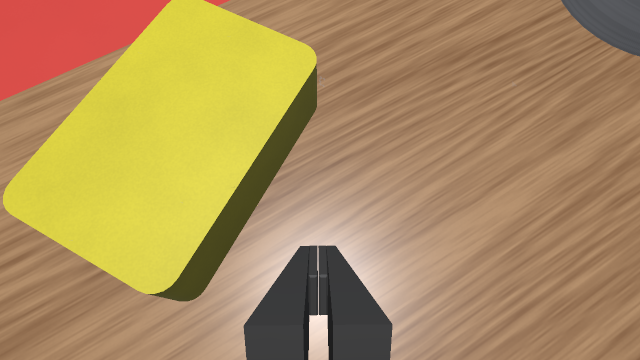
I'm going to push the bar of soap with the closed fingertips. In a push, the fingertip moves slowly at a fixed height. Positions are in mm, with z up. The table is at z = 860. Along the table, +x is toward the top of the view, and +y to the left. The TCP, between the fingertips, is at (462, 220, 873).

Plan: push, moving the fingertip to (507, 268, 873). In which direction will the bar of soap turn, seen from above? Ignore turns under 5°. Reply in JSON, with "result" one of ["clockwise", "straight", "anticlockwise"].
{"result": "straight"}
